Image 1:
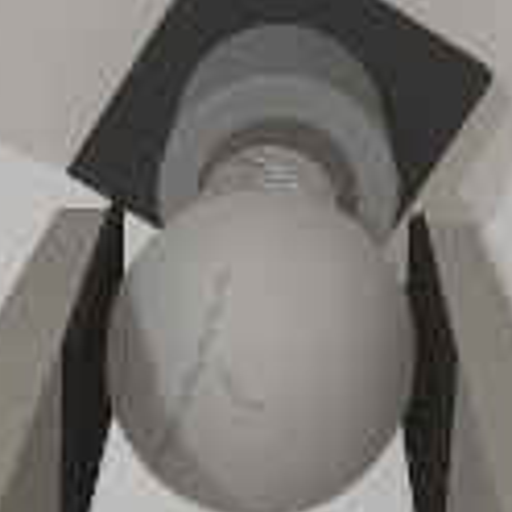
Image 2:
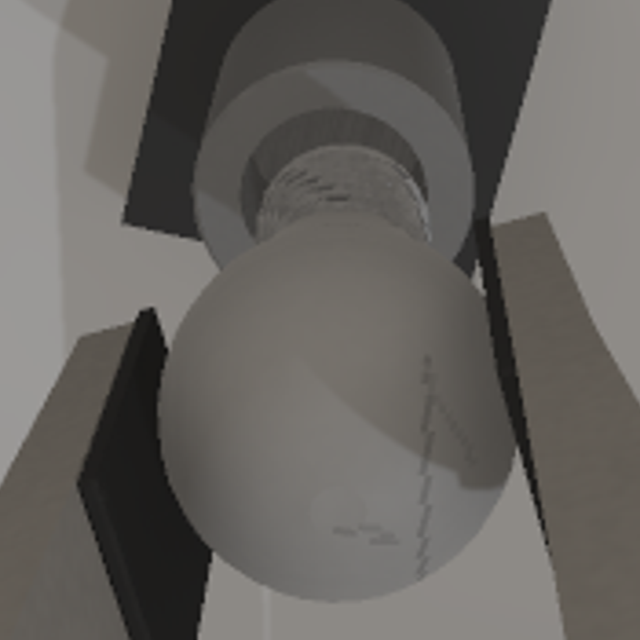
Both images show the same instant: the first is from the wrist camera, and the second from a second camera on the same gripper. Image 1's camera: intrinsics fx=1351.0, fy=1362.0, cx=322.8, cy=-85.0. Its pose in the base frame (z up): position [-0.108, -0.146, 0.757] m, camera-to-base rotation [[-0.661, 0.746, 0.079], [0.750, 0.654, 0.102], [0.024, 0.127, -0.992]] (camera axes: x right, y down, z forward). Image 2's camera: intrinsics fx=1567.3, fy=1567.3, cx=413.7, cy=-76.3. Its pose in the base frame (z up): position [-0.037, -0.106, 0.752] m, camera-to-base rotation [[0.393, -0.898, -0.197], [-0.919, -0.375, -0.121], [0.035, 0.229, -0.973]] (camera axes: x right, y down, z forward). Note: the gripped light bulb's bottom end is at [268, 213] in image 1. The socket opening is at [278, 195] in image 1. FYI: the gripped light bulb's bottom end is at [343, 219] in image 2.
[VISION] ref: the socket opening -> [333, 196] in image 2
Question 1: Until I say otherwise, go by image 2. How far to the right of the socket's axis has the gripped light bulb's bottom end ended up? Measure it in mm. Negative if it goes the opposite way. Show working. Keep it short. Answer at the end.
Leading end at [343, 219], socket at [333, 196]
Gap along the axis ≈ 4.4 mm
Pushed straight in, it lands at [344, 194]
Its miss has a component of 10.2 px to the right
Scale that way ≈ 13.81 px/mm
Offset = 10.2 / 13.81 = 0.7 mm
So: 0.7
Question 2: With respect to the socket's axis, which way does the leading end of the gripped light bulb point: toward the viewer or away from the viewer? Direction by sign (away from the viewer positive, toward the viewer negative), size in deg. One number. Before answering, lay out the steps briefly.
If it were straight, the gripped light bulb would be seen about 24° from end-on
It's seen about 24° from end-on
Its back end leans 24 - 24 = 0°
So: 0
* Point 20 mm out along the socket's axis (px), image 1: [275, 291]
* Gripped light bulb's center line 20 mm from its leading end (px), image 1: [262, 317]
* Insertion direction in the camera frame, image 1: [-0.02, -0.13, 0.99]
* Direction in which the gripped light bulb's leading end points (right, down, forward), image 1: [-0.02, -0.13, 0.99]
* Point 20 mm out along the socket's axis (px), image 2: [328, 329]
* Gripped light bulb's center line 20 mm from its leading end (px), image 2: [341, 363]
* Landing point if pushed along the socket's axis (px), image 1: [269, 195]
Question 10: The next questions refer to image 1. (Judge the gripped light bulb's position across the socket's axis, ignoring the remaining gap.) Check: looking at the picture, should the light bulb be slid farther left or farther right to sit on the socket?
Farther right
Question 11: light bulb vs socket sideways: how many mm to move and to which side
0.8 mm, right
